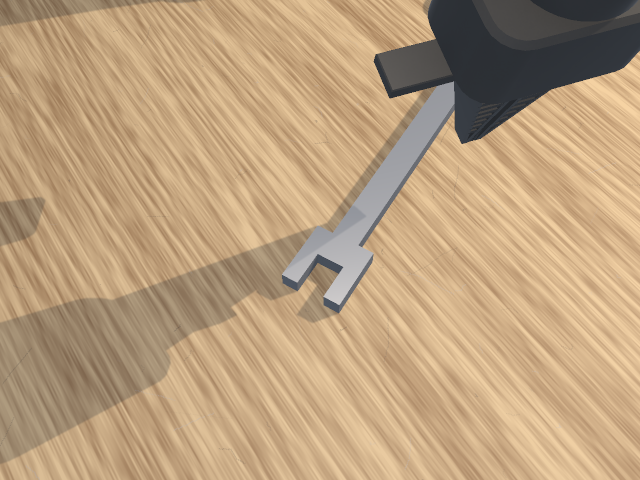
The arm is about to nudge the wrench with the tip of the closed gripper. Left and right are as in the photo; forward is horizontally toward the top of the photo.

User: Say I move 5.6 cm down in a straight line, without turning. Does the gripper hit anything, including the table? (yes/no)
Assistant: yes
